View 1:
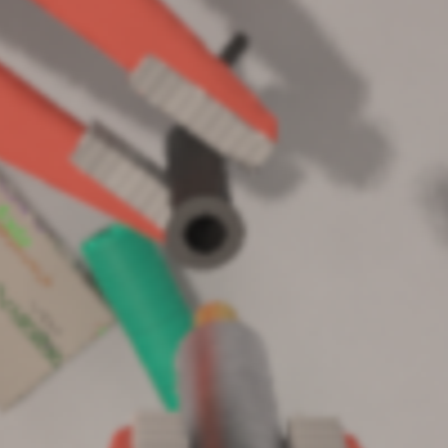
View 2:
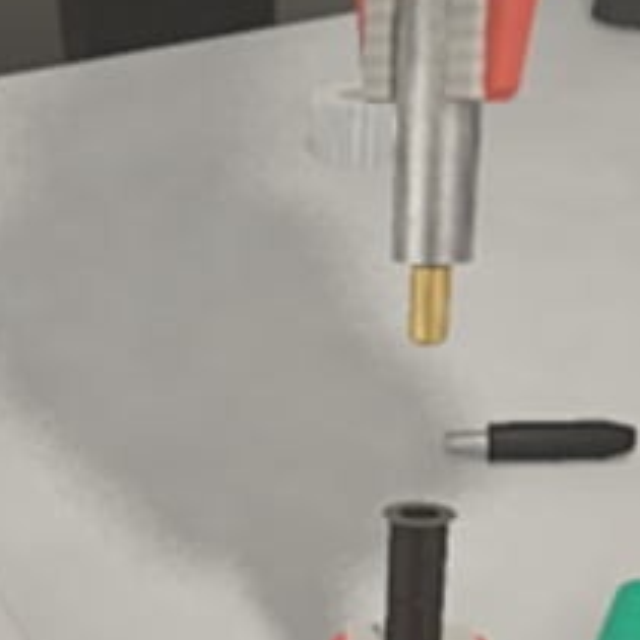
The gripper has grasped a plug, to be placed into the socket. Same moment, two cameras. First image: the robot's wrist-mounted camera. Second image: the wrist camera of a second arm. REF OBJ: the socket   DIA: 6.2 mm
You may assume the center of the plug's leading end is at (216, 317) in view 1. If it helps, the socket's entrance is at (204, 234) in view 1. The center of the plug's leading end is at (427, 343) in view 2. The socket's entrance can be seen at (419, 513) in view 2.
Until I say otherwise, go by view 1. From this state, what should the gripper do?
It's lined up and straight, so slide it straight in.
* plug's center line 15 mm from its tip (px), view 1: (224, 377)
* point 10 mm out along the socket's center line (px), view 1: (209, 266)
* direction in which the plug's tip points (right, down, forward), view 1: [0.04, -0.53, 0.85]
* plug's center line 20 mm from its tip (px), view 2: (435, 188)
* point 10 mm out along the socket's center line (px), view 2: (422, 446)
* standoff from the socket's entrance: 25 mm
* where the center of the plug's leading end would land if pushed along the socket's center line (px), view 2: (419, 513)
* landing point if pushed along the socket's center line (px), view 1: (204, 234)
